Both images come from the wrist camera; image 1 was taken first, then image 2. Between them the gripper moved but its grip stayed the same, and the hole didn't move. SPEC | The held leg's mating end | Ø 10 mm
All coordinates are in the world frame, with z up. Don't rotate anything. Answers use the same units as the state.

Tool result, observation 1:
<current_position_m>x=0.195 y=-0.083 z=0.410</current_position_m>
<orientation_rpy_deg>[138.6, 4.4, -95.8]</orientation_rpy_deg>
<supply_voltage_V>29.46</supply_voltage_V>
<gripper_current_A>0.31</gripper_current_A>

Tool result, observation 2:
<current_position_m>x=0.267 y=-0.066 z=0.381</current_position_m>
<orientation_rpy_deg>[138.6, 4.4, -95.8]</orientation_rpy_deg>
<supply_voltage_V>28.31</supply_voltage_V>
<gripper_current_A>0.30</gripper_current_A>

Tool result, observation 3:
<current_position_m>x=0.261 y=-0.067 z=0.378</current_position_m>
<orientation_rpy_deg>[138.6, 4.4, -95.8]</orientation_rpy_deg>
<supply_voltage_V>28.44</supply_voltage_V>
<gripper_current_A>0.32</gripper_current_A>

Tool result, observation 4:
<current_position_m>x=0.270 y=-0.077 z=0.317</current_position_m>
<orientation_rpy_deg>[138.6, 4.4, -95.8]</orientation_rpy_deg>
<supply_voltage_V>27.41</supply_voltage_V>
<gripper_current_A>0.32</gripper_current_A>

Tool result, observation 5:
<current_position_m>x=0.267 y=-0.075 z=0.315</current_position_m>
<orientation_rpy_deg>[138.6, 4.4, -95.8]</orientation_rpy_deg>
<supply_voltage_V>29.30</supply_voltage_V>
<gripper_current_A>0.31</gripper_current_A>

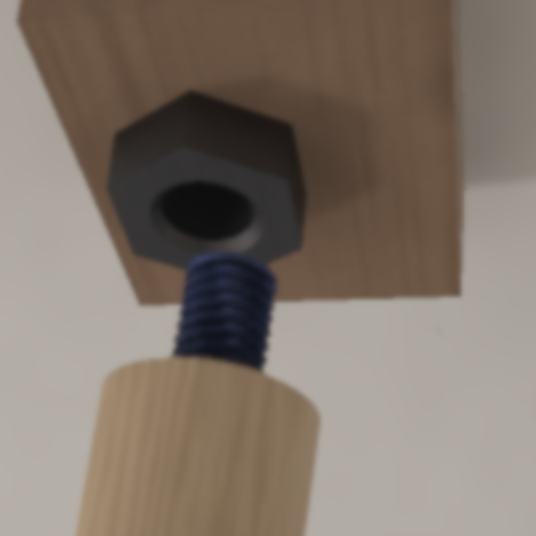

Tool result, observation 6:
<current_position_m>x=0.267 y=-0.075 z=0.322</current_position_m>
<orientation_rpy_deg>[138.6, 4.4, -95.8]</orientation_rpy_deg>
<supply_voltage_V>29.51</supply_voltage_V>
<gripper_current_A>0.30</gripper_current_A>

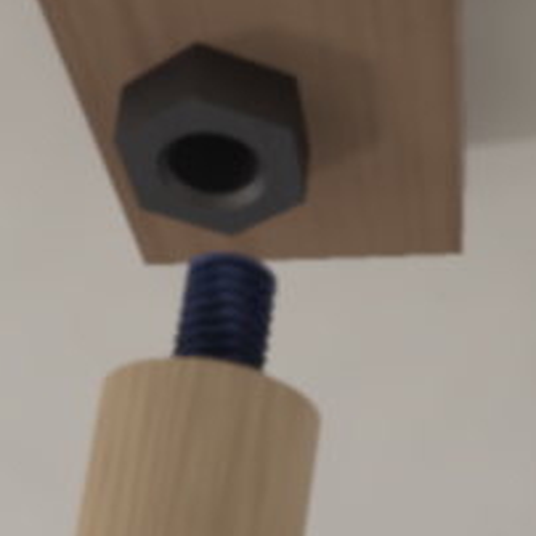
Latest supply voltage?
29.51 V
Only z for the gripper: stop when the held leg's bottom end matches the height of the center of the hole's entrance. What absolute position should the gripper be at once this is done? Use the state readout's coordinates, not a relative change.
x=0.267 y=-0.075 z=0.303
